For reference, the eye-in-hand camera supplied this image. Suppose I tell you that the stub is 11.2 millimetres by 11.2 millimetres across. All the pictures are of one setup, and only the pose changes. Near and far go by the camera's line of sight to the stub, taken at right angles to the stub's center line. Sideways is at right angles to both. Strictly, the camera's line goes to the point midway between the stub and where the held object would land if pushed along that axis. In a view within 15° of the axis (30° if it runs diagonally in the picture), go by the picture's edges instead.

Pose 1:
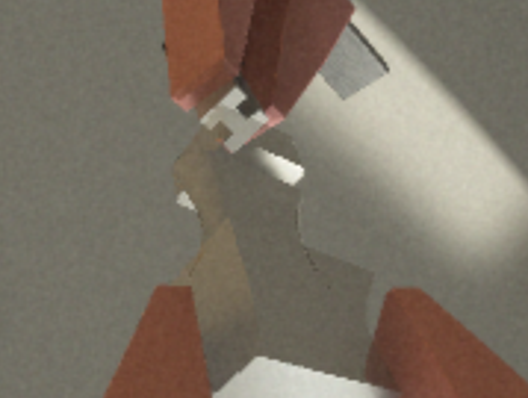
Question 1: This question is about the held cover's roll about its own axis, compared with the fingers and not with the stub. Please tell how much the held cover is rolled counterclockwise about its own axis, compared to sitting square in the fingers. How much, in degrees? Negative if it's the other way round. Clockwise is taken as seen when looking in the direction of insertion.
-25.5

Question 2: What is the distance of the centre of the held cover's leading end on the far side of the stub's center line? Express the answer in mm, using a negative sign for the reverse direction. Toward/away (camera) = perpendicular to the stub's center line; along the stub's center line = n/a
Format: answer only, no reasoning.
-2.5

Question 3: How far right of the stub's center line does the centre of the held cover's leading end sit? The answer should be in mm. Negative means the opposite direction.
-3.2

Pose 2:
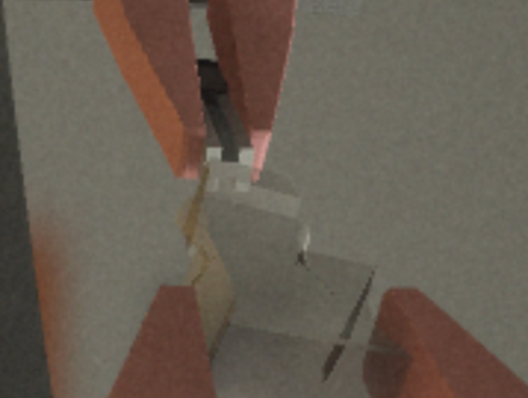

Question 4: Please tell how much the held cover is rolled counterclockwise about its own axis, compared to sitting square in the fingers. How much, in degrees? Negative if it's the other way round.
-12.8

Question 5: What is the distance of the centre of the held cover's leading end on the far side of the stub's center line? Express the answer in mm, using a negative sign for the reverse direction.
-2.8

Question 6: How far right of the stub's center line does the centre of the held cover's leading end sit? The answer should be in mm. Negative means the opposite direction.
-0.9

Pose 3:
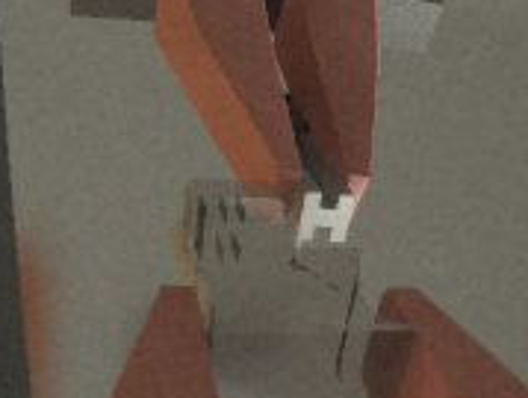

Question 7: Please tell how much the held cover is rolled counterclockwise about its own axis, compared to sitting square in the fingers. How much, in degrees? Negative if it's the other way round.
0.0

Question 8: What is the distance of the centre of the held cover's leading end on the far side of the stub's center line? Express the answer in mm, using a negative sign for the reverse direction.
-11.4

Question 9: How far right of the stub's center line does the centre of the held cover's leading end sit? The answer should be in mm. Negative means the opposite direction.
-19.6

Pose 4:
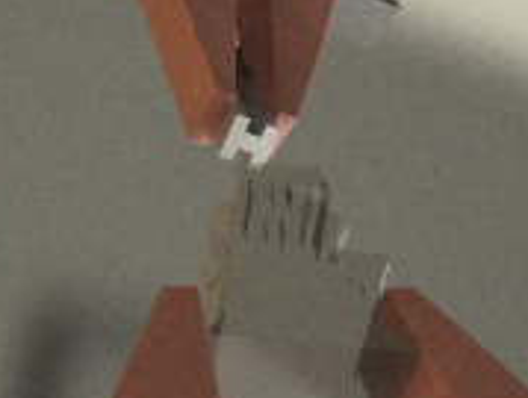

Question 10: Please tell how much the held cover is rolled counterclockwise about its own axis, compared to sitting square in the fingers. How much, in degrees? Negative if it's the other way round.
0.1

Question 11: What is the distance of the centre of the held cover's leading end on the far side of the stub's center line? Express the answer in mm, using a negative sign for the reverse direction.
3.3

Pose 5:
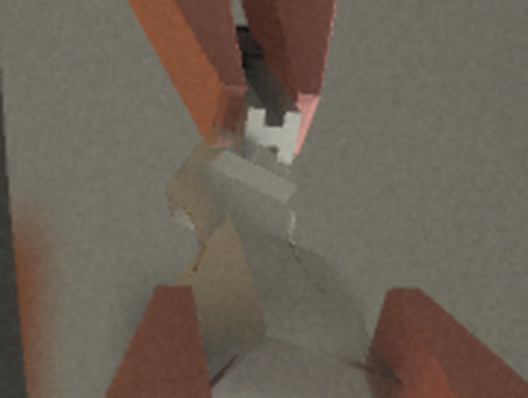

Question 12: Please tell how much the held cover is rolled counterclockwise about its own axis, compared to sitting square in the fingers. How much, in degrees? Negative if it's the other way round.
-27.8

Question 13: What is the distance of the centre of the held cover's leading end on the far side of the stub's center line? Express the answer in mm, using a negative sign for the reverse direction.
1.5

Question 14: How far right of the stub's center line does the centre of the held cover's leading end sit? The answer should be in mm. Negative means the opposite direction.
-11.8

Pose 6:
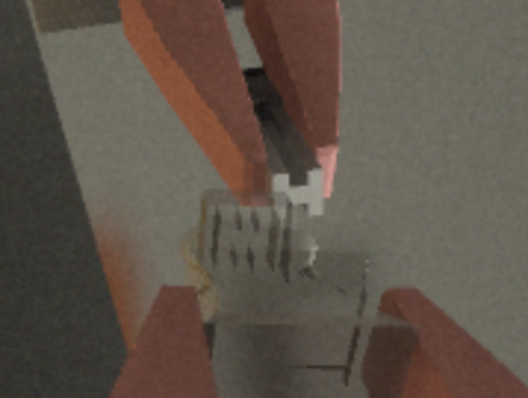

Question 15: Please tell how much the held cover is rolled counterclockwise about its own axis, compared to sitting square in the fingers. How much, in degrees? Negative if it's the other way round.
-0.1

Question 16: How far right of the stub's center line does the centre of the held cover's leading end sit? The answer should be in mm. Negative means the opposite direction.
-14.3

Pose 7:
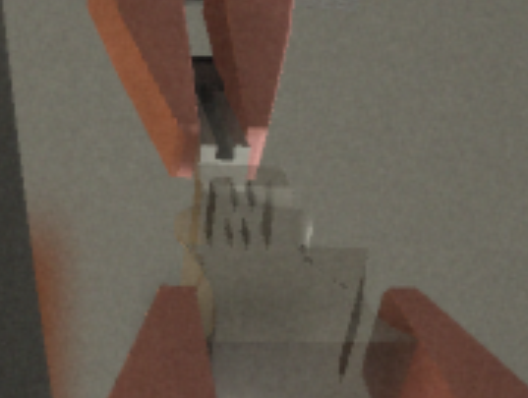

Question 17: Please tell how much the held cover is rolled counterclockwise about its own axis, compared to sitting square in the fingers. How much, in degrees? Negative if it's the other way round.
0.0

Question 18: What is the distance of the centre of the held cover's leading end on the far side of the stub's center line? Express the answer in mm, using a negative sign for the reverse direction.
0.0

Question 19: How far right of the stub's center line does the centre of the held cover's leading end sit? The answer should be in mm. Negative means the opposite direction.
0.0

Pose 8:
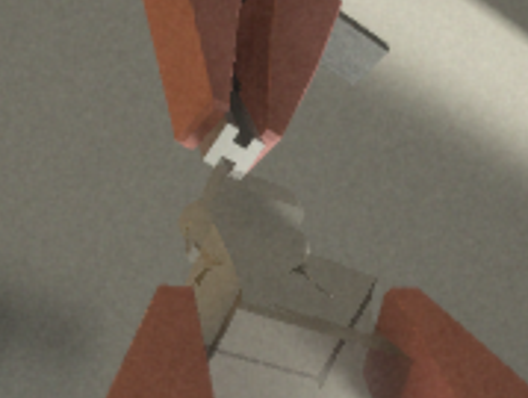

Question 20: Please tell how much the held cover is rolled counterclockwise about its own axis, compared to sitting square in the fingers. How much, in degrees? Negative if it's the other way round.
-17.4

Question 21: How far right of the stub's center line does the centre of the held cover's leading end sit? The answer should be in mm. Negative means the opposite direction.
-4.0
